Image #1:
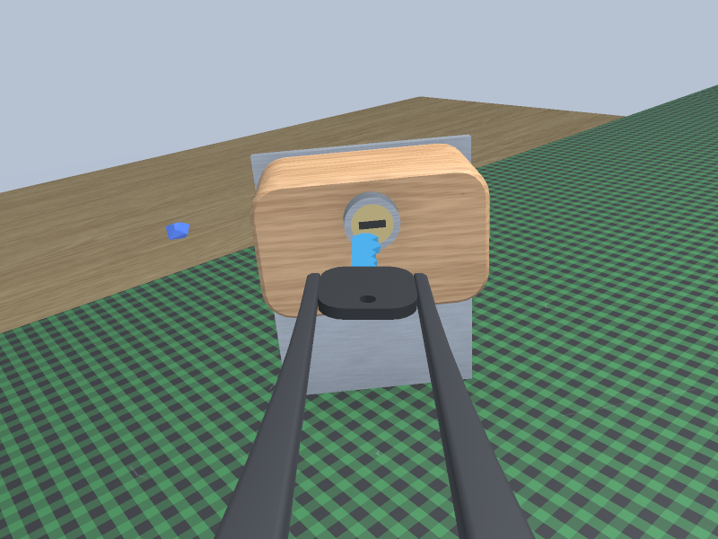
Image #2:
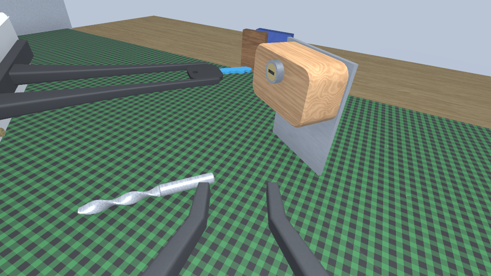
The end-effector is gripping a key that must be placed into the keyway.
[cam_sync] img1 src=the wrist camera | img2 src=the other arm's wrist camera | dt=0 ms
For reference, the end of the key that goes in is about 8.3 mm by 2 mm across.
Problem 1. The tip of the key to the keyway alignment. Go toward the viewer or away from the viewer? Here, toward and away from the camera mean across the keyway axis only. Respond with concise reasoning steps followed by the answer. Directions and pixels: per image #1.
Image #1: leading end at (365, 236), keyway at (372, 224)
Image #2: leading end at (251, 69), keyway at (271, 72)
Let g be the gap along the axis, d the offset away from image #1's camera, and s the offset to the right in image #1
s ≈ -2.8 mm
In image #1 it looks 3.0 mm out along the axis: 0.35 g + 0.94 d + 0.02 s = 3.0
In image #2 it looks 15.7 mm out along the axis: 0.84 g + 0.15 d - 0.52 s = 15.7
Solving: g = 17.5 mm, d = -3.3 mm
=> away

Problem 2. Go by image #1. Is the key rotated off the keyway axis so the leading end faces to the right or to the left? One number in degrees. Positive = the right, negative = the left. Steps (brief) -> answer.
Leading end at (365, 236)
50 mm back along its center line: (367, 314)
If it were straight, that would be at (380, 313)
The difference has a component of 12.1 px to the left
At about 4.31 px/mm, that's 12.1 / 4.31 = 2.8 mm
Its tail end leans asin(2.8 / 50) = 3° that way, so its leading end points to the right
=> 3

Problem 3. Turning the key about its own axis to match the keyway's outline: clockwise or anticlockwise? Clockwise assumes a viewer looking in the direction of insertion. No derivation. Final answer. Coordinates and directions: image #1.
anticlockwise
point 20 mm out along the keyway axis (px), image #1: (377, 247)
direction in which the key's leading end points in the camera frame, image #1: [0.00, -0.41, 0.91]
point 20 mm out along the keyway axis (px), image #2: (249, 74)
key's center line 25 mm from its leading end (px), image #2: (221, 71)
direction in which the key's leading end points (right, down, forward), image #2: [0.91, -0.18, 0.37]
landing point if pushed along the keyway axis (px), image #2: (269, 67)
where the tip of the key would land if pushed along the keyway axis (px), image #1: (362, 217)
